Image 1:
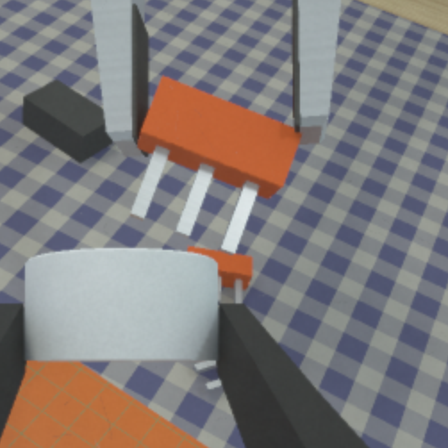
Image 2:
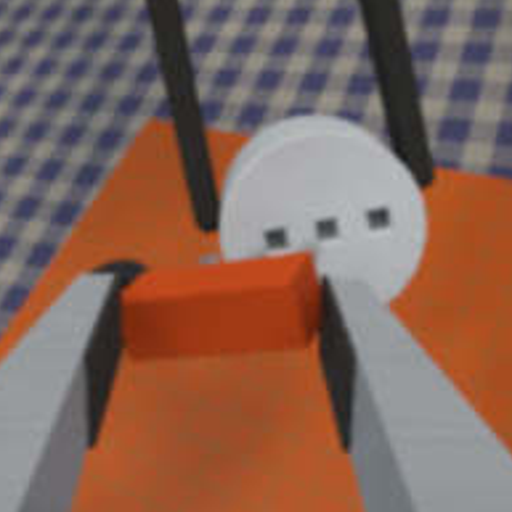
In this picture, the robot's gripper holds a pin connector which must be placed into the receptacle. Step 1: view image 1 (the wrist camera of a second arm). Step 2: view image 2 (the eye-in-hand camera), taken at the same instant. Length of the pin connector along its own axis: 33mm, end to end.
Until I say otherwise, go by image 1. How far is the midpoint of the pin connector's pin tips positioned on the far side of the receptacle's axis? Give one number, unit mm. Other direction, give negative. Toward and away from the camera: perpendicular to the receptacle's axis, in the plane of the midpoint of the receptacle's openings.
0.8

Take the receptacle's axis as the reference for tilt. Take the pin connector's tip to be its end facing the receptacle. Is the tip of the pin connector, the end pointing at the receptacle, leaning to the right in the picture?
No

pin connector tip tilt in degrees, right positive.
-21

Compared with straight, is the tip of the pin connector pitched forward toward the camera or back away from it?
The tip is pitched forward toward the camera.

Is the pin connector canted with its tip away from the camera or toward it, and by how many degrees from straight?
Tip toward the camera, 2°

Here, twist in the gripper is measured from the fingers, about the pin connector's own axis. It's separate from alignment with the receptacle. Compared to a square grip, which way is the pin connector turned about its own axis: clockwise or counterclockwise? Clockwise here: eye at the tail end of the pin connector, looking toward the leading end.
Counterclockwise

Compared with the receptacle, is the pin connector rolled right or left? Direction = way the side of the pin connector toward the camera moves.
Right
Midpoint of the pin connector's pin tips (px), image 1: (181, 234)
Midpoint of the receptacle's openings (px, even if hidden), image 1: (117, 263)
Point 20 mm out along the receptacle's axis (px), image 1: (117, 184)
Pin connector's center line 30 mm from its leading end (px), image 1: (223, 124)
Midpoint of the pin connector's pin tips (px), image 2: (260, 255)
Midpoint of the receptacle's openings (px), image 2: (327, 231)
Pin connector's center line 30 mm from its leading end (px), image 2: (212, 316)
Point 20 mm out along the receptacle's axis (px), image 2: (339, 259)
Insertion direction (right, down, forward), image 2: [0.01, -0.23, 0.97]
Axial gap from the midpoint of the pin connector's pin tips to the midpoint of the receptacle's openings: 7.3 mm
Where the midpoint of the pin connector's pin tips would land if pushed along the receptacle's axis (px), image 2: (259, 245)
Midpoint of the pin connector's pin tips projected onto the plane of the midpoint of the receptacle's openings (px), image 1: (181, 263)
